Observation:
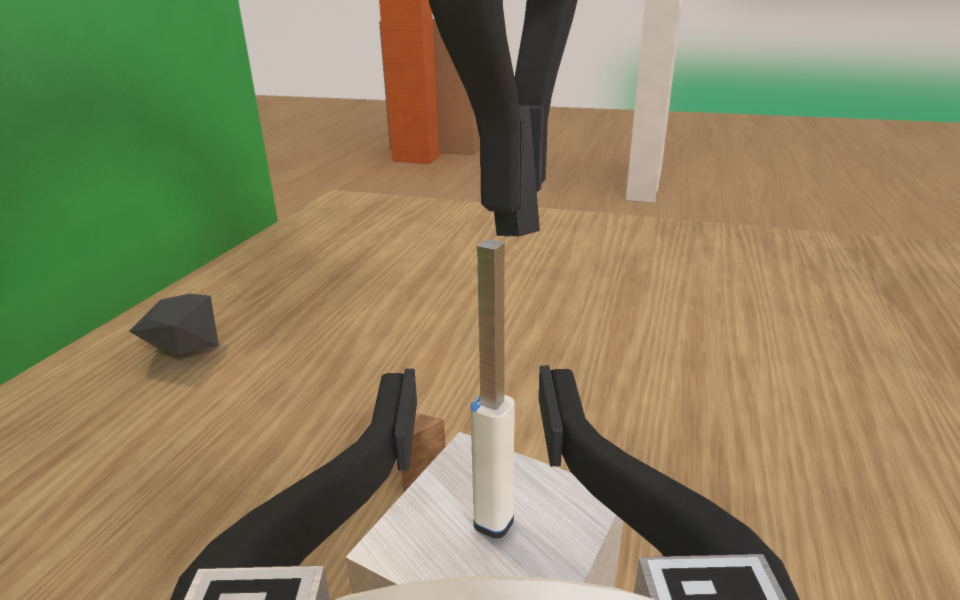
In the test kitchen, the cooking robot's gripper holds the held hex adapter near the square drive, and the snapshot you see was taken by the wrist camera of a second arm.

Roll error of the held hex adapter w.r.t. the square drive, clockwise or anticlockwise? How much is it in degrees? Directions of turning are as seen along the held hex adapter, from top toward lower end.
0.5° anticlockwise
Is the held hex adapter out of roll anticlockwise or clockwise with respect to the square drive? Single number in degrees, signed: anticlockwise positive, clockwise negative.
0.5
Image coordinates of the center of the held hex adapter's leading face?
(517, 230)
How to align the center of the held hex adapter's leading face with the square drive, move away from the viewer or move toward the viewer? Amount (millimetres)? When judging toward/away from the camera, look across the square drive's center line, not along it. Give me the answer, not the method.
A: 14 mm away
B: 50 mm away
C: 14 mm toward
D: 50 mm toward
A
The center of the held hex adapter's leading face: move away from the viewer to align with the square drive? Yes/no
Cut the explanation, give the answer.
Yes
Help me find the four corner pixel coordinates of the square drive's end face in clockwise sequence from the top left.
(476, 245), (486, 238), (505, 242), (495, 249)
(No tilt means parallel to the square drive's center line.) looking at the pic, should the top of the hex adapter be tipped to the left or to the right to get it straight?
right
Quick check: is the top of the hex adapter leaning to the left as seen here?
Yes.
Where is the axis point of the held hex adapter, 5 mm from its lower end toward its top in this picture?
(515, 212)
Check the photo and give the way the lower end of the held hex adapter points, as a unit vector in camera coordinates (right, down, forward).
[0.12, 0.93, 0.35]
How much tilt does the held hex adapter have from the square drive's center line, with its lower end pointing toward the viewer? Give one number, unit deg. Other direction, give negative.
6.9
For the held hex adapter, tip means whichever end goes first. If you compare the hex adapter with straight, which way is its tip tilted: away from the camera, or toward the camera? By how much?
Toward the camera, 6.9 degrees
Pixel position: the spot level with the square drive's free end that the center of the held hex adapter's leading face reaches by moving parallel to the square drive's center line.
(517, 264)
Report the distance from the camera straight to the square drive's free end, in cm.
18.4 cm
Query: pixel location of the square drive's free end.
(490, 244)
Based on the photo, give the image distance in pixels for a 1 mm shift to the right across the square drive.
3.4
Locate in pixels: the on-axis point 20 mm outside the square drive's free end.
(490, 178)
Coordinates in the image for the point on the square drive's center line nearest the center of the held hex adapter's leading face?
(490, 212)
